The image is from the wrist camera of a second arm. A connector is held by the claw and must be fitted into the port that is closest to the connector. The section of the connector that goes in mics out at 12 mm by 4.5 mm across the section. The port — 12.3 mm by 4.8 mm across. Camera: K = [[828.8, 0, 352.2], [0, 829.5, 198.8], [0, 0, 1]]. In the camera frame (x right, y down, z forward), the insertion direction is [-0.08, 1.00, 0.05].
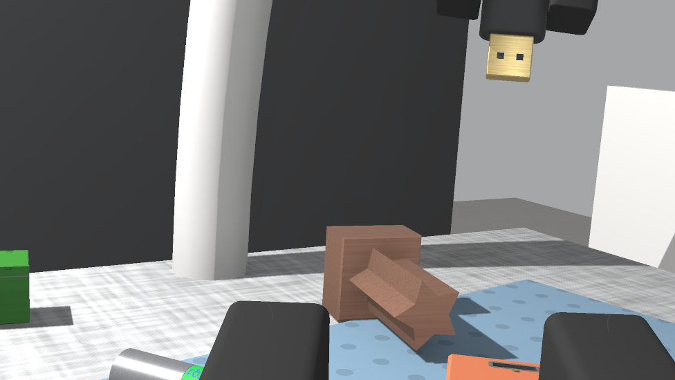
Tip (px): (507, 78)
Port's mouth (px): (514, 366)
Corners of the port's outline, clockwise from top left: (492, 362), (535, 367), (537, 371), (492, 366)
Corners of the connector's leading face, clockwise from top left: (486, 74), (530, 78), (528, 82), (485, 79)
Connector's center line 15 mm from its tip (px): (512, 26)
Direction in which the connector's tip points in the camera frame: [-0.12, 0.98, -0.14]
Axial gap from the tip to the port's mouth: 81 mm
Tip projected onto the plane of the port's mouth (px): (481, 366)
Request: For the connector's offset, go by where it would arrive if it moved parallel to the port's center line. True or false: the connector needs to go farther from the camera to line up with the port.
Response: True
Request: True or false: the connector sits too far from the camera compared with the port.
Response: False
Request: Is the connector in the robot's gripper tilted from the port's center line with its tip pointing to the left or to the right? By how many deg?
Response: 0°
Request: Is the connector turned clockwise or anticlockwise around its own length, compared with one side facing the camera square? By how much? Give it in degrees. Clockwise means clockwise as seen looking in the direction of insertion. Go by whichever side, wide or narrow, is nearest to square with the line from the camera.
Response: 2° anticlockwise
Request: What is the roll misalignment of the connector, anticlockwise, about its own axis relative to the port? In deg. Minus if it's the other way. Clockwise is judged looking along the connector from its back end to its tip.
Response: 0
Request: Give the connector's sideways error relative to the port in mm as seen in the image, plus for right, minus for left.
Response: -9 mm
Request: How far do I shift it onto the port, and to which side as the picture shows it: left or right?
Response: 9 mm to the right
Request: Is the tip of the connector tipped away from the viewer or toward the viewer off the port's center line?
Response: Toward
